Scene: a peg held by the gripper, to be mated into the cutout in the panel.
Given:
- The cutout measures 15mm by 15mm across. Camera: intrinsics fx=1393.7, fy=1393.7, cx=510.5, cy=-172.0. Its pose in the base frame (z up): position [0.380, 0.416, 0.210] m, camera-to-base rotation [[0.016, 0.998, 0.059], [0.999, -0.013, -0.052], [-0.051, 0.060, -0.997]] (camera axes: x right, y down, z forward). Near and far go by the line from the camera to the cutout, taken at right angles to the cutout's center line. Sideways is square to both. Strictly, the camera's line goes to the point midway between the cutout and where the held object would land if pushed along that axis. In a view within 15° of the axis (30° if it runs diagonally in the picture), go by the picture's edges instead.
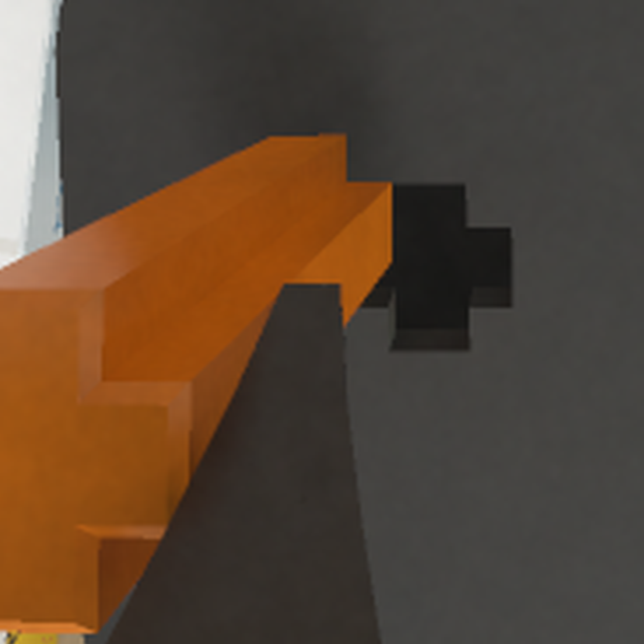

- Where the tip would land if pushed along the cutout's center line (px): (318, 207)
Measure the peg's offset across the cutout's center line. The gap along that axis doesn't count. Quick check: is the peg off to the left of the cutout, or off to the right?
It's off to the left.
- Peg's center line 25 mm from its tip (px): (235, 283)
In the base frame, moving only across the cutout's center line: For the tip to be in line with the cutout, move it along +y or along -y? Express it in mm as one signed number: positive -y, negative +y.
-10
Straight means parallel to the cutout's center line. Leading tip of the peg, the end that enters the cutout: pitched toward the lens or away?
Away
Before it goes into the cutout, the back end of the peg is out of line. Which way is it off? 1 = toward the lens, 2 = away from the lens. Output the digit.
1
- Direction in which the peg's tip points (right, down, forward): [0.06, 0.11, 0.99]
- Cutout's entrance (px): (427, 268)
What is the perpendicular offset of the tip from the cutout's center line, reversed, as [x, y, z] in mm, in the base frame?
[5.4, 9.5, 0.0]
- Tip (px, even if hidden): (311, 219)
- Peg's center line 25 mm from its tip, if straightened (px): (239, 344)
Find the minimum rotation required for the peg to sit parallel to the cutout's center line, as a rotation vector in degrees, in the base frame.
[-1, 9, 0]
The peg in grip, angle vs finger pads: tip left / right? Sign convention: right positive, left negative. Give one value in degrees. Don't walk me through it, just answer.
1
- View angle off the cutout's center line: 22 deg
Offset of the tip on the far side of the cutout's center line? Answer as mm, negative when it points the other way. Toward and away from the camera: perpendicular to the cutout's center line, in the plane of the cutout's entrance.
-1
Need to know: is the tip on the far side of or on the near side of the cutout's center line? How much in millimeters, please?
Near side, 1 mm
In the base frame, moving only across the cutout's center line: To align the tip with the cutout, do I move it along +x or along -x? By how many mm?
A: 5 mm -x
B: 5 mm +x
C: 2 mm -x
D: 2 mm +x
B
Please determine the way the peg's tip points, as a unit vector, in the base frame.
[0.16, 0.01, -0.99]
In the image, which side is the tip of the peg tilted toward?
Right
